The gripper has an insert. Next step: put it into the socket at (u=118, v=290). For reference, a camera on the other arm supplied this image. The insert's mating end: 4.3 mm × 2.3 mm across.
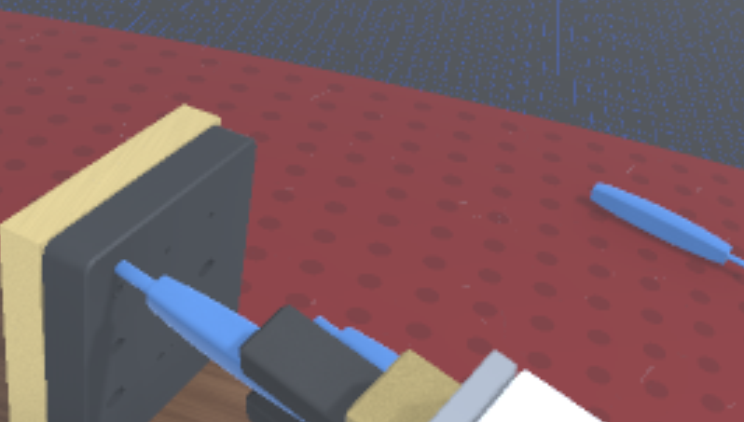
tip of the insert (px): (119, 265)
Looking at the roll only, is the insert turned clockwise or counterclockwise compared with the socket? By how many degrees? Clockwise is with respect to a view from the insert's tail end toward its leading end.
Unclear from this view: somewhere between 25° clockwise and 52° counterclockwise. I'd look again from closer, or from another side.
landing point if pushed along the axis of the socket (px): (118, 265)
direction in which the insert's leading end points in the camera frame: [-0.76, -0.50, 0.43]
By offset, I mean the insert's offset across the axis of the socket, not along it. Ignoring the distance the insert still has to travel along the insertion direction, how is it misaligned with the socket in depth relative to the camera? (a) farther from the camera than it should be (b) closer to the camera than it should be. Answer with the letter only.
b
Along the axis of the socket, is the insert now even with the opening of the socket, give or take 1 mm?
yes
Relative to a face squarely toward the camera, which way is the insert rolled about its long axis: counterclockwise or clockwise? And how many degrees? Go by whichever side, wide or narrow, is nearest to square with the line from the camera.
Hard to tell from this view: somewhere between 74° clockwise and 2° counterclockwise. I'd look again from closer, or from another side.
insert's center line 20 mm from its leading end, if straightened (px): (185, 295)
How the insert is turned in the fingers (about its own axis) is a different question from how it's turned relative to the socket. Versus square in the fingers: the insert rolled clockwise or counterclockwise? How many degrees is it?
Unclear from this view: somewhere between 18° clockwise and 58° counterclockwise. A closer look or another angle would help.
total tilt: 9°
